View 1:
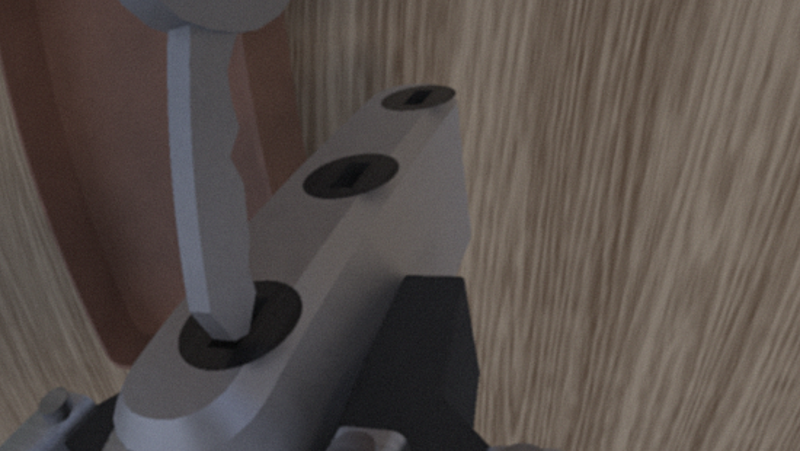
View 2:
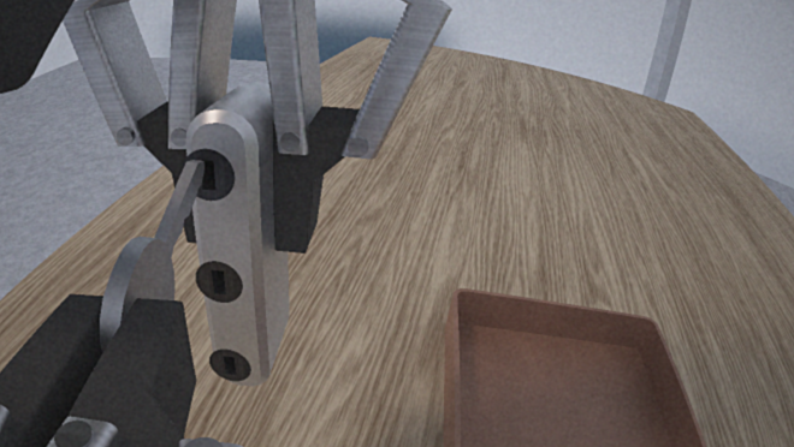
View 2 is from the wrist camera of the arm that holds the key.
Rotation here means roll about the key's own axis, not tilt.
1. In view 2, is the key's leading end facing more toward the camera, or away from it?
away
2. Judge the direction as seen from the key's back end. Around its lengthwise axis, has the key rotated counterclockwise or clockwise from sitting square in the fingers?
clockwise
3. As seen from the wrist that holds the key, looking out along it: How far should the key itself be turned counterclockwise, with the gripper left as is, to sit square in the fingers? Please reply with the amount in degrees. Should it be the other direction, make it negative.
4
